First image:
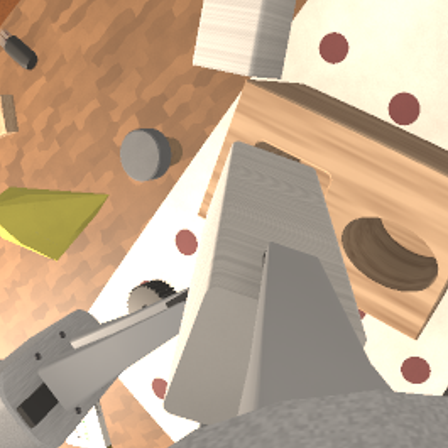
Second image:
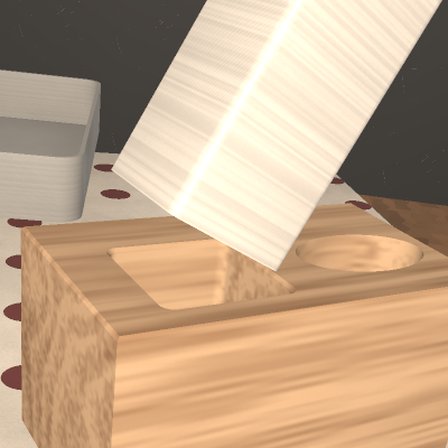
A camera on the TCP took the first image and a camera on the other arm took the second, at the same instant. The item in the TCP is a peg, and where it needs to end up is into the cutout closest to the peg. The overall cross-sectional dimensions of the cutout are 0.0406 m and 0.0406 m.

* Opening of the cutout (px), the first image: x=279, y=195
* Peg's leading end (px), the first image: x=260, y=194
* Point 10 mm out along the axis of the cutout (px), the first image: x=269, y=198
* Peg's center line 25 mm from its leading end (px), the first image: x=260, y=214
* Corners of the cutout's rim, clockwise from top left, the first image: x=259, y=139, x=331, y=176, x=299, y=252, x=231, y=213
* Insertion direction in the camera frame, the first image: [0.46, -0.09, 0.88]
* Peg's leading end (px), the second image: x=193, y=220
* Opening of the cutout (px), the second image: x=199, y=270
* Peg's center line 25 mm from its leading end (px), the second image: x=239, y=141
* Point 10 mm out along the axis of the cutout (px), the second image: x=203, y=237
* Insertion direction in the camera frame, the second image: [-0.13, 0.88, 0.46]
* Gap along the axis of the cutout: 14.9 mm
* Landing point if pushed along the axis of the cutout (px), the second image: x=188, y=269
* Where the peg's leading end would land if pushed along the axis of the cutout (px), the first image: x=275, y=190
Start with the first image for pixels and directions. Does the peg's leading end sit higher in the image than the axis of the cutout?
Yes
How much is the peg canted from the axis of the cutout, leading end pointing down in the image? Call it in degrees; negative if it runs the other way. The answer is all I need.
-18
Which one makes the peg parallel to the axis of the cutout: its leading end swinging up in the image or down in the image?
Down
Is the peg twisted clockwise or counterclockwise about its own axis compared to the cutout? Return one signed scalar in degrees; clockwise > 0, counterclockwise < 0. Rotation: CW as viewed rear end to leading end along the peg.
0
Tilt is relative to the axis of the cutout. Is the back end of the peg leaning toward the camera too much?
Yes
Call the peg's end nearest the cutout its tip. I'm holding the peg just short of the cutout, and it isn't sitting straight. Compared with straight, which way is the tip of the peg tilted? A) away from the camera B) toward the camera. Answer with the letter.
A
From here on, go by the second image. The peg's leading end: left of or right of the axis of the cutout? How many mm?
3.2 mm left
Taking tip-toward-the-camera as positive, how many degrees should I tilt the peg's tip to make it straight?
-16 degrees
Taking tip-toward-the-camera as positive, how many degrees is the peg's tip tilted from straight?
16 degrees
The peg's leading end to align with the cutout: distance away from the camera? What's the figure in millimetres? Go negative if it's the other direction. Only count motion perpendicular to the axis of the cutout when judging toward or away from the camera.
+0.2
